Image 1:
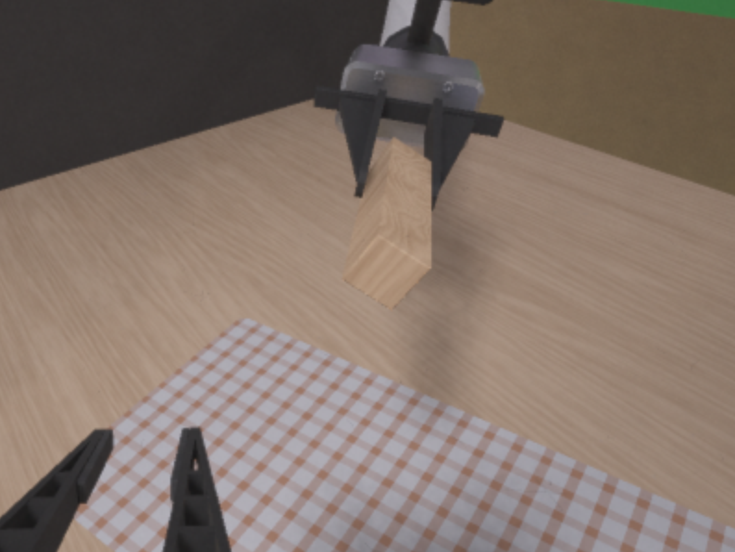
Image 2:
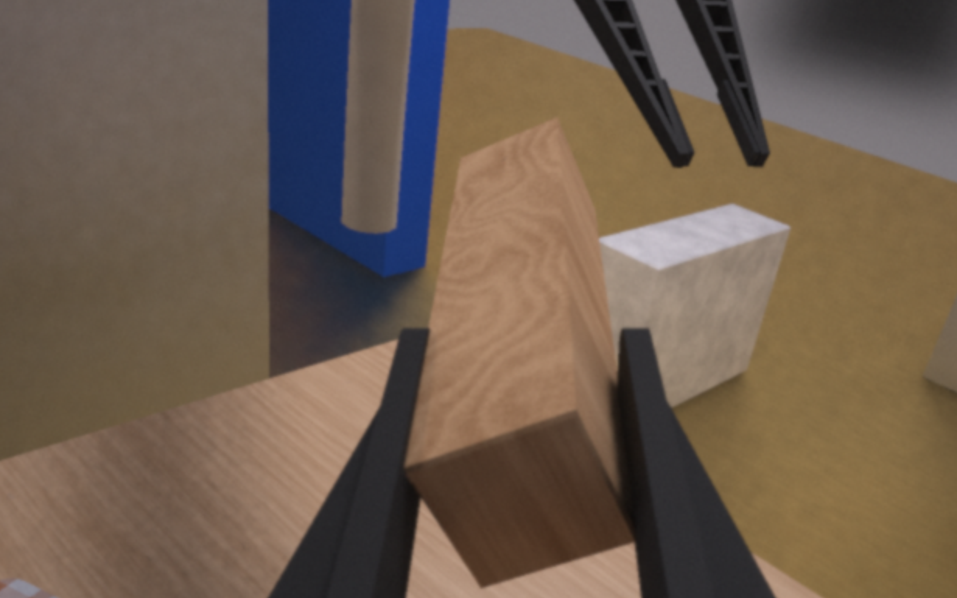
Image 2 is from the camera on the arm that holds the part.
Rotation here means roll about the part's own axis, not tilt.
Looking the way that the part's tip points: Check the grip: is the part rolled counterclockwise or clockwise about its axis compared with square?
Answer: counterclockwise
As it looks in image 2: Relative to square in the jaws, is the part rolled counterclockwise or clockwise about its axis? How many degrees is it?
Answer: counterclockwise, 22.9 degrees
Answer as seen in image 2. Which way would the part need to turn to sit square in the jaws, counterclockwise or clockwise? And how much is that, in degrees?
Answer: clockwise, 22.9 degrees
